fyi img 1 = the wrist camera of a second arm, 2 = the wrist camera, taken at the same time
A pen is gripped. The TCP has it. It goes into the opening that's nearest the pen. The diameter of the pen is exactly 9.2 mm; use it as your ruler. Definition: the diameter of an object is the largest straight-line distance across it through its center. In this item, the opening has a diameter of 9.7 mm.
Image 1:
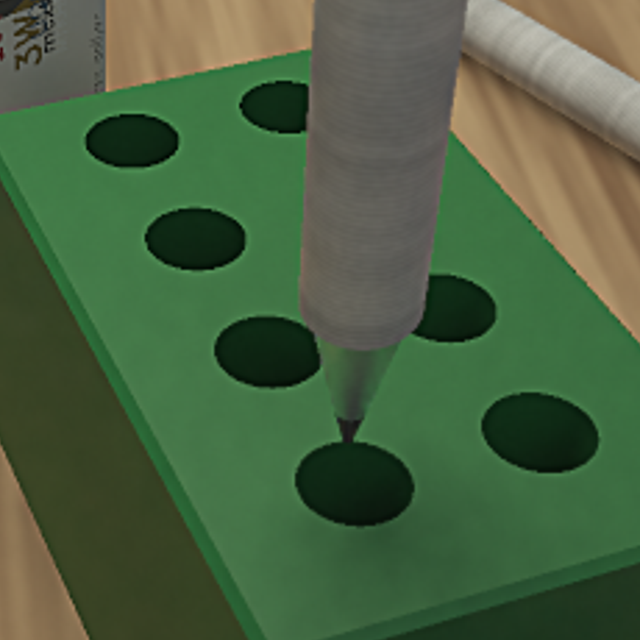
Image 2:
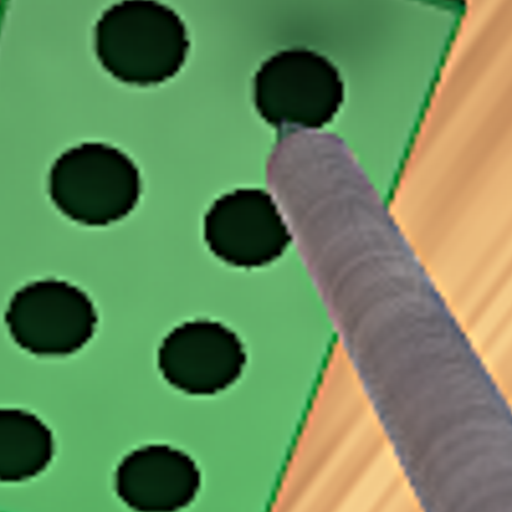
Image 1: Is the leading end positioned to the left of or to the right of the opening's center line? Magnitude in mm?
left, 1.1 mm
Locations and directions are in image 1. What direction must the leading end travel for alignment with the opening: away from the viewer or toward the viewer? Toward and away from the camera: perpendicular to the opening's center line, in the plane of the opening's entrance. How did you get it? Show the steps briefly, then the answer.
Image 1: leading end at (347, 438), opening at (354, 482)
Image 2: leading end at (283, 121), opening at (297, 91)
Let g be the gap along the axis, d the offset away from image 1's camera, and s the offset to the right in image 1
s ≈ -1.1 mm
In image 1 it looks 3.5 mm out along the axis: 0.7 g + 0.71 d = 3.5
In image 2 it looks -2.0 mm across the axis (right is positive): -0.83 d - 0.55 s = -2.0
Solving: g = 1.8 mm, d = 3.1 mm
=> toward
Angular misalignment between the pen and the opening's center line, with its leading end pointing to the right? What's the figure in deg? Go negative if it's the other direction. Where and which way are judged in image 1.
2
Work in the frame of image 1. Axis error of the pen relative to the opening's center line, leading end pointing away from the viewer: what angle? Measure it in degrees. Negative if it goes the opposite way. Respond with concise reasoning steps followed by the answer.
If it were straight, the pen would be seen about 46° from end-on
It's seen about 37° from end-on
Its tail end leans 46 - 37 = 9° toward the viewer, so its leading end points away from the viewer
=> 9
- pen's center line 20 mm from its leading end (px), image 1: (363, 271)
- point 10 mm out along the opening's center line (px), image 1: (368, 393)
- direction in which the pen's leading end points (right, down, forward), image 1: [0.08, 0.57, 0.82]
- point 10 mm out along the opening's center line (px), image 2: (302, 126)
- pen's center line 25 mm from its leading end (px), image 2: (326, 200)
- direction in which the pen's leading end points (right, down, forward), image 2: [-0.32, -0.39, 0.86]
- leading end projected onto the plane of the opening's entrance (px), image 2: (282, 115)
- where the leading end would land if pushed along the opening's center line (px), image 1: (345, 455)
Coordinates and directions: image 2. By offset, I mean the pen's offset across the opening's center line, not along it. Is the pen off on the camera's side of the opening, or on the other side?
the other side
